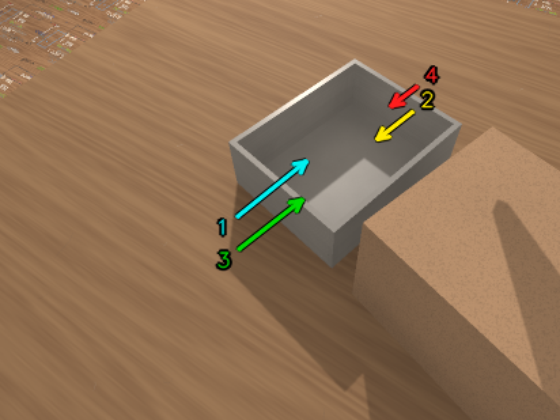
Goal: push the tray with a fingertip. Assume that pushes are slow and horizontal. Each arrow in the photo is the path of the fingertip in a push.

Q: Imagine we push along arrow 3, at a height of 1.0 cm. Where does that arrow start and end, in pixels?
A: From [239, 249] to [301, 200]

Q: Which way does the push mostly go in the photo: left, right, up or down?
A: right

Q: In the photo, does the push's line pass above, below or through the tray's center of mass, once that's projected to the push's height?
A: Through it

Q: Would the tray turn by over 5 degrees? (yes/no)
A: no
